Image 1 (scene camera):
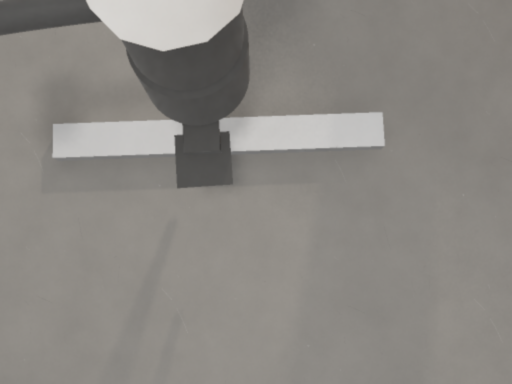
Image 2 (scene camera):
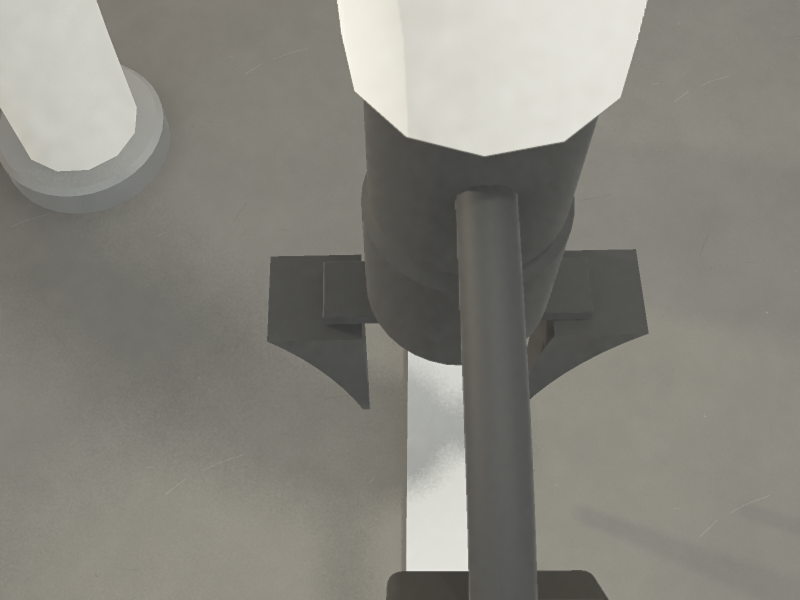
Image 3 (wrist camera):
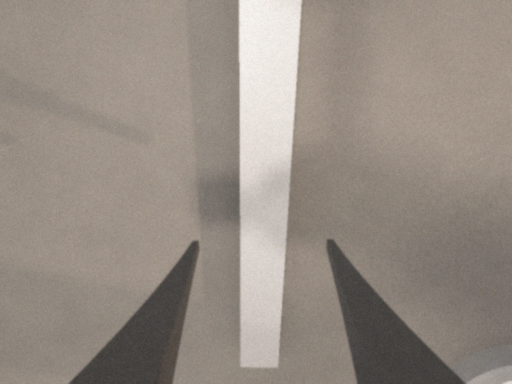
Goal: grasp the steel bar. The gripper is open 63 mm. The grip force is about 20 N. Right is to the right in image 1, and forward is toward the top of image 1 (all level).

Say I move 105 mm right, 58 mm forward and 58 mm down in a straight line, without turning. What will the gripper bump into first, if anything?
The steel bar
